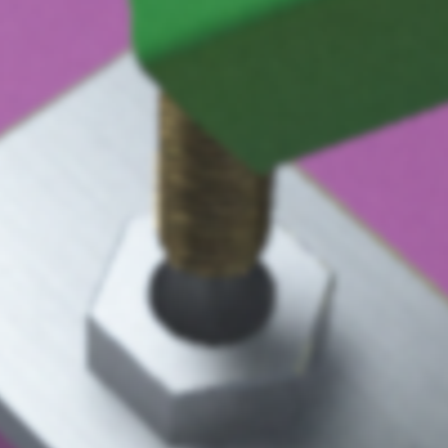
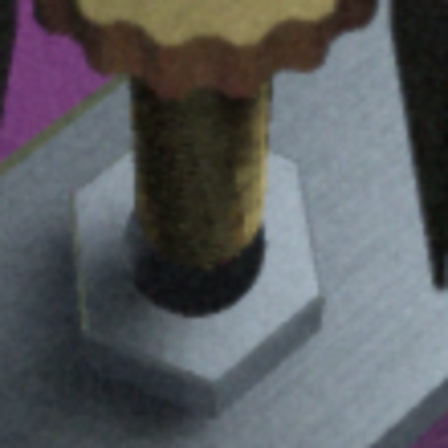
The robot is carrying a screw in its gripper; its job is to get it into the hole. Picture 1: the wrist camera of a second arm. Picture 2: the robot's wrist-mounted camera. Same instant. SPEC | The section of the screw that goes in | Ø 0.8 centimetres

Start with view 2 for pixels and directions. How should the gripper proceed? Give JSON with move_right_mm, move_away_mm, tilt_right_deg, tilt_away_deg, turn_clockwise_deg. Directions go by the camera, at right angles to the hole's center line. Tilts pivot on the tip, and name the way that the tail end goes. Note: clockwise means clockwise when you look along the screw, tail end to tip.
{"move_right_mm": -0.3, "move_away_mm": -0.1, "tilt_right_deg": 0, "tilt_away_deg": 0, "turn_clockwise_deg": 0}
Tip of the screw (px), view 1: (213, 232)
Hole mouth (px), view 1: (212, 292)
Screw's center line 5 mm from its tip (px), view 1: (215, 187)
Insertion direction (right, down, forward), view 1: [-0.10, 0.66, 0.74]
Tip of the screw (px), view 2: (199, 203)
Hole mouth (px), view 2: (194, 243)
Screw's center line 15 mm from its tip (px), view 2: (200, 105)
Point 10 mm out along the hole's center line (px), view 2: (194, 184)
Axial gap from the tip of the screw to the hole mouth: 6.6 mm
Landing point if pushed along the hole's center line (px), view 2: (199, 241)
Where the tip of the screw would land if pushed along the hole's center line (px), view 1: (210, 289)
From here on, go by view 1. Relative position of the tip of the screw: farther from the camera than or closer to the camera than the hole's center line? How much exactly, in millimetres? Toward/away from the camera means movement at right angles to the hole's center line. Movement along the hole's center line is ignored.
0.3 mm farther
